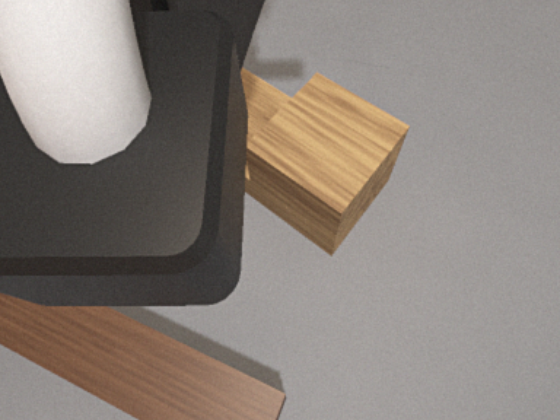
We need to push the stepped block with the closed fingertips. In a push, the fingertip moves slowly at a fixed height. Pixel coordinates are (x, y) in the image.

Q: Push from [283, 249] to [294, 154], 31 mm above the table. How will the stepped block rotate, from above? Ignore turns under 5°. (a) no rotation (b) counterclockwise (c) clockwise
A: b
